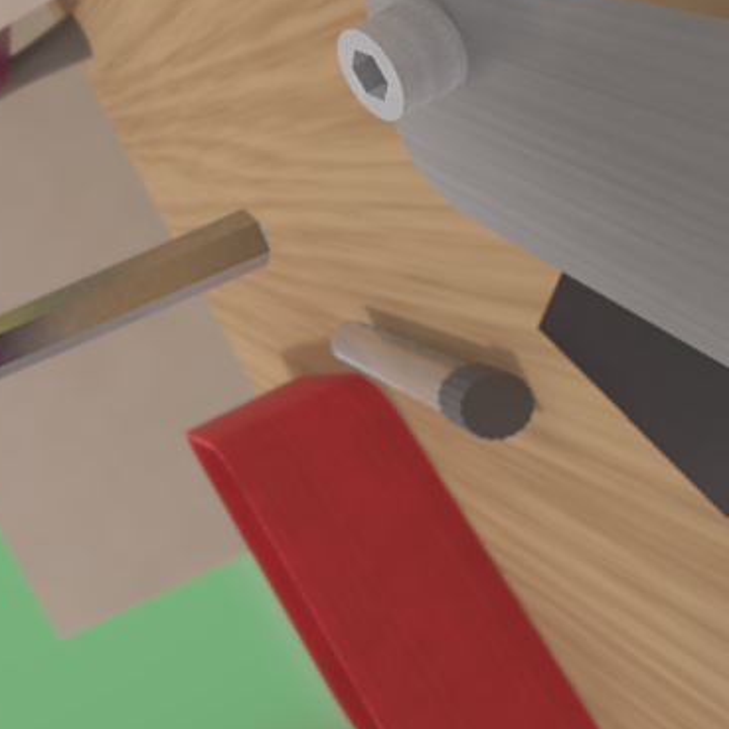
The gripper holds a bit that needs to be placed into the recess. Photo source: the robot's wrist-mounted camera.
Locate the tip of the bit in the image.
[258, 235]
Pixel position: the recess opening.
[369, 75]
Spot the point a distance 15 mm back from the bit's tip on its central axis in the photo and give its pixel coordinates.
[113, 297]
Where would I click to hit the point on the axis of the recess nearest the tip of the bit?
[180, 177]
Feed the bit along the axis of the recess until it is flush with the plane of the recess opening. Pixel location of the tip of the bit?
[494, 112]
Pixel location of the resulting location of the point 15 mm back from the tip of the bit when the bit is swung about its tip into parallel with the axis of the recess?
[118, 308]
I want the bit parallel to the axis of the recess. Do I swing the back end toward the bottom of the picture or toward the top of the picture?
down
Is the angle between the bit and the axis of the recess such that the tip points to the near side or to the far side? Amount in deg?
2 deg to the far side
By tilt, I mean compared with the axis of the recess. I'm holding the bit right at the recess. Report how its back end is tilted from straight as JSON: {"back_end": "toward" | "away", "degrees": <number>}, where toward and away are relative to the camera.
{"back_end": "toward", "degrees": 2}
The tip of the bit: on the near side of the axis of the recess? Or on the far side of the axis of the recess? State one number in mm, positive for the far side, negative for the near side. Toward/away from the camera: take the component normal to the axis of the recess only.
-17.8
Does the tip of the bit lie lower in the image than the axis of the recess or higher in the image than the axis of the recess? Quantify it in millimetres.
9.3 mm lower
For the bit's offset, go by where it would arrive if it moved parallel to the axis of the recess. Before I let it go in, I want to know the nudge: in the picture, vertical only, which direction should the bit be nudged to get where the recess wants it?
Up
